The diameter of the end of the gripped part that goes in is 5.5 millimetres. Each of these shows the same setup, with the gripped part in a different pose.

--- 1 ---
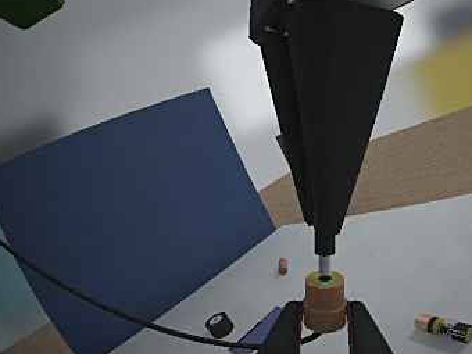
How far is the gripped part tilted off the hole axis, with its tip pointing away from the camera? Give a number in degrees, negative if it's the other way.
0
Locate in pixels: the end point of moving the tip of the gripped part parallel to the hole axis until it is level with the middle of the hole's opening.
(324, 278)

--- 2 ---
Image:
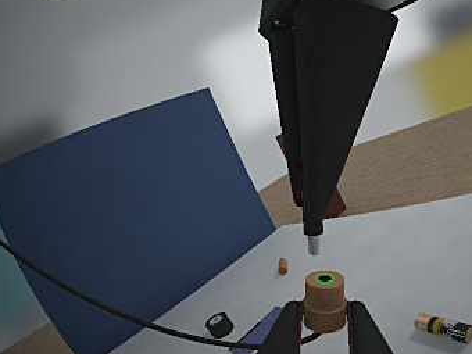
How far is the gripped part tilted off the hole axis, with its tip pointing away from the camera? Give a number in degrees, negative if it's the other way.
1
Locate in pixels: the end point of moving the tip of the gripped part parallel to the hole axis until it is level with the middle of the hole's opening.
(314, 268)

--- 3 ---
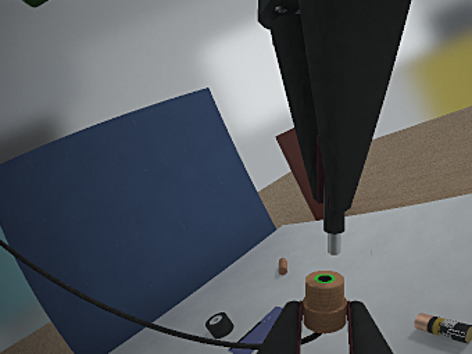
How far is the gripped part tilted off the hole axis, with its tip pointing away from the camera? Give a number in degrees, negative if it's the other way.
0
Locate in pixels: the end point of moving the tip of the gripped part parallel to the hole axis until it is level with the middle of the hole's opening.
(333, 277)

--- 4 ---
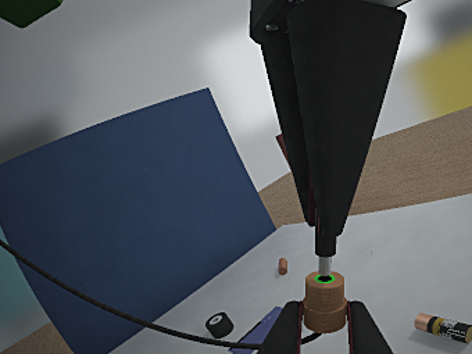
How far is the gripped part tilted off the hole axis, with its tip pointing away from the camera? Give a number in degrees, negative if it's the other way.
4
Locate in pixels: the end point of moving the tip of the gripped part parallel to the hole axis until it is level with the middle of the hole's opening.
(324, 278)

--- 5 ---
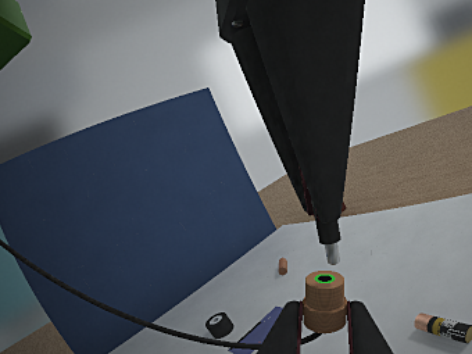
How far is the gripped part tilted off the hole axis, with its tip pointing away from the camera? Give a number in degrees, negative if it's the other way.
2
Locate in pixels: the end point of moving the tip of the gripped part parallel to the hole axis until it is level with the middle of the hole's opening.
(334, 281)

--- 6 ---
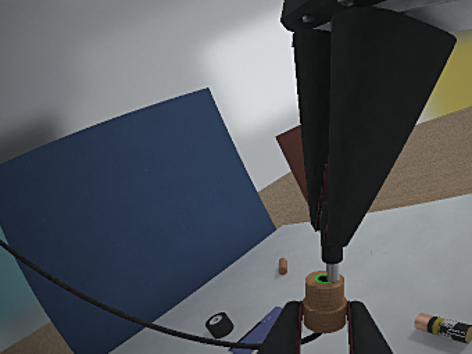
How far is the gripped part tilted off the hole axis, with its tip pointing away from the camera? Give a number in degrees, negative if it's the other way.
6
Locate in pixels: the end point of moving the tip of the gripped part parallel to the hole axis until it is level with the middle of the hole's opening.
(333, 280)

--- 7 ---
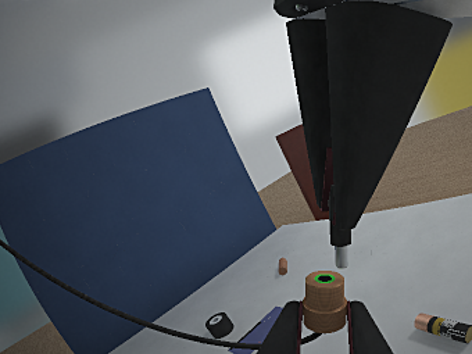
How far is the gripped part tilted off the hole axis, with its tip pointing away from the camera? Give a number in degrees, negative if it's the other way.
-8
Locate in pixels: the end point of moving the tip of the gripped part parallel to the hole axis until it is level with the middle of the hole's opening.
(341, 278)

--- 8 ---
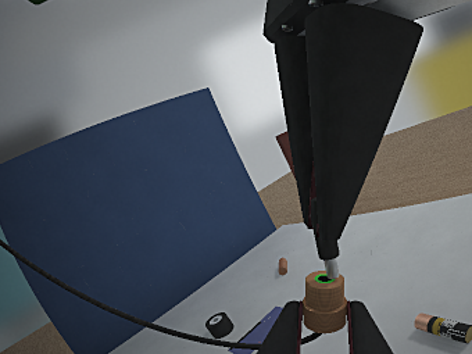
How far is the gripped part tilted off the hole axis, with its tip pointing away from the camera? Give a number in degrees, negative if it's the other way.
1
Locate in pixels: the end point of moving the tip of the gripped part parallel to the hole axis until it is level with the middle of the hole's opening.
(333, 279)
